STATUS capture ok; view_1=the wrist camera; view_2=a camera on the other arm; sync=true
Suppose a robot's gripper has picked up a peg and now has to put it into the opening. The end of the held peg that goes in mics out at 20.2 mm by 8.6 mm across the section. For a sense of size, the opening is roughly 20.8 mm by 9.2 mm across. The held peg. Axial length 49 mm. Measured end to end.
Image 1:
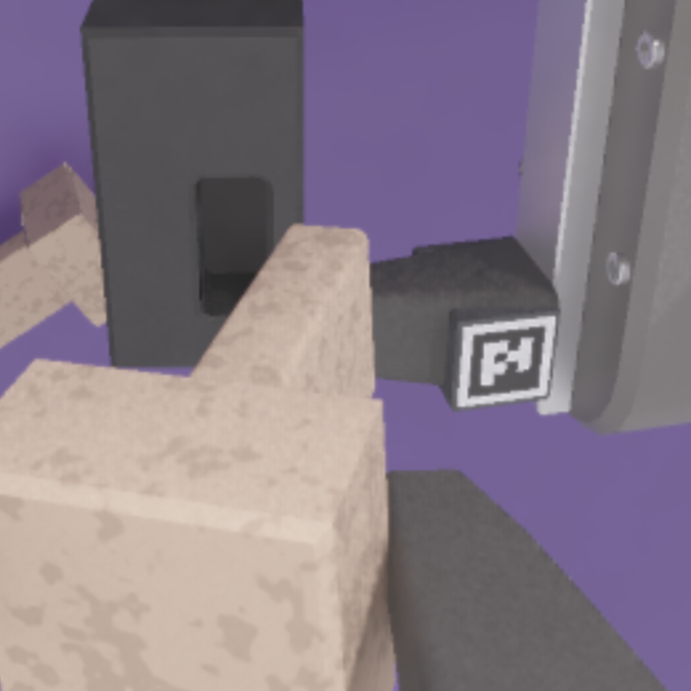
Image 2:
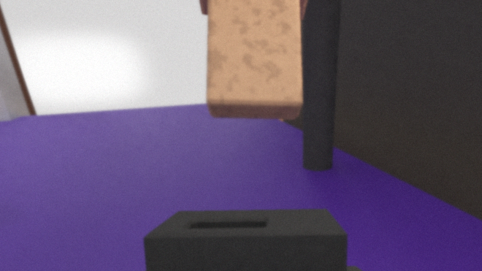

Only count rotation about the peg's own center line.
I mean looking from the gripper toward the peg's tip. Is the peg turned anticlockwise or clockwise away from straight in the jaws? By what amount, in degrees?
4.3° anticlockwise

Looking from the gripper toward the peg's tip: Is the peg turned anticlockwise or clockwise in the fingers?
anticlockwise

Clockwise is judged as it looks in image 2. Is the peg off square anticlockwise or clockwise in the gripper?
clockwise
